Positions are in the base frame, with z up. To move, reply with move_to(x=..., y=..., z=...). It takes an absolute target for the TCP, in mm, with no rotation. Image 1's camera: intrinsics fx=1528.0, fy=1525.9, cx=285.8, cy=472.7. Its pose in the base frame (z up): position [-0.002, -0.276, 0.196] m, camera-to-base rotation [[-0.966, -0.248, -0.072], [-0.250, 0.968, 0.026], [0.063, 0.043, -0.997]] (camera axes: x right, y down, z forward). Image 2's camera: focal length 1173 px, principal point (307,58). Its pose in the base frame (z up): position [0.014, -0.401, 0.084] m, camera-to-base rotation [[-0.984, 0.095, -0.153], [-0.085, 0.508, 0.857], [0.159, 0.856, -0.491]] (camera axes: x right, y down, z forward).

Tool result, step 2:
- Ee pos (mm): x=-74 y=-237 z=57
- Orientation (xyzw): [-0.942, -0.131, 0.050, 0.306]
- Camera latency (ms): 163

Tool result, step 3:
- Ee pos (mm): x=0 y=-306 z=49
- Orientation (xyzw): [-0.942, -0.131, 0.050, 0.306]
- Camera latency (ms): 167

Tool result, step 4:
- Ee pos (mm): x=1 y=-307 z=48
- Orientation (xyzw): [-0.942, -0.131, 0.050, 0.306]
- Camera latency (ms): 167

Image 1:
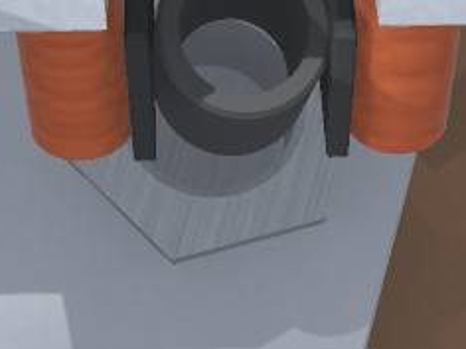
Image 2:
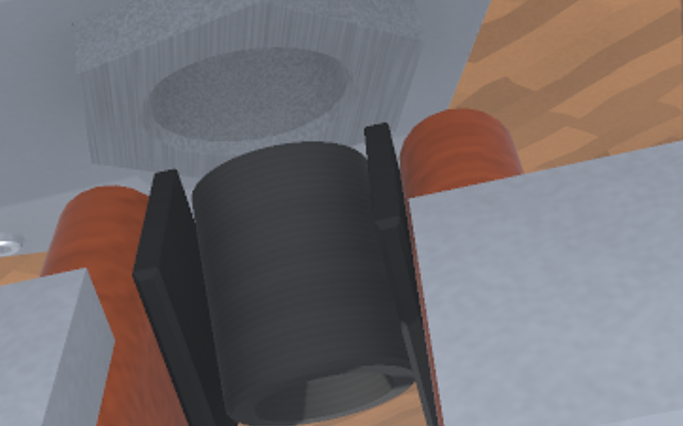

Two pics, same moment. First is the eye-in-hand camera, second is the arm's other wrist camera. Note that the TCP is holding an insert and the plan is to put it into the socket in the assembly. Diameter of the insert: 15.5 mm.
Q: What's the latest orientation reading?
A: [-0.942, -0.131, 0.050, 0.306]

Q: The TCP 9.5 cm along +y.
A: move_to(x=1, y=-212, z=48)

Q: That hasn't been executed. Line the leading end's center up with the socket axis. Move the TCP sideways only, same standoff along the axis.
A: move_to(x=2, y=-306, z=48)
